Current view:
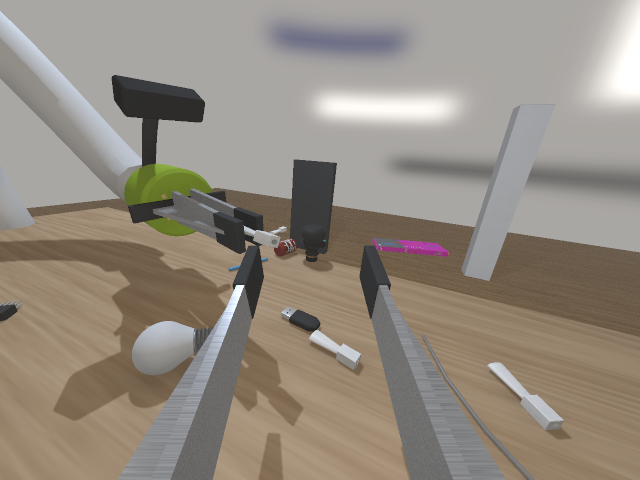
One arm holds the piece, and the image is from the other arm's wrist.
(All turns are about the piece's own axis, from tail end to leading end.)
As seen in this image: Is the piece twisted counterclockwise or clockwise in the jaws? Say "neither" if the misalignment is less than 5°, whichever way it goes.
Clockwise

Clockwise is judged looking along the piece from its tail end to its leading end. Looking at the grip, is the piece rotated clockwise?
No

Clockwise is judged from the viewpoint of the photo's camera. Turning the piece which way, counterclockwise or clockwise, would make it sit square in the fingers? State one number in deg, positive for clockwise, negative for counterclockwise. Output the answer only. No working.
-25
